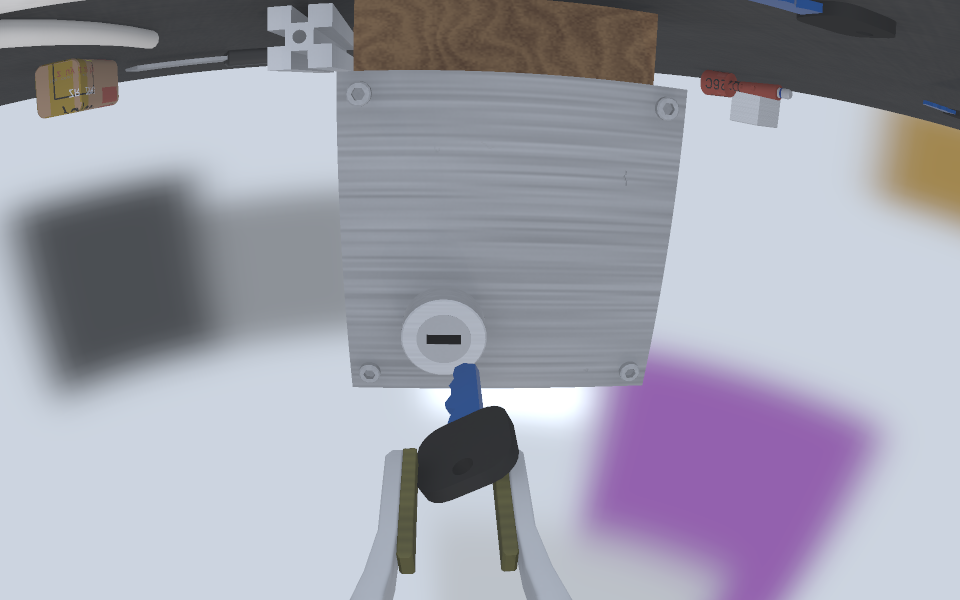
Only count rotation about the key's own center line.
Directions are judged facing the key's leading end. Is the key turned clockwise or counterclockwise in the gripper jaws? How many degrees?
27° clockwise
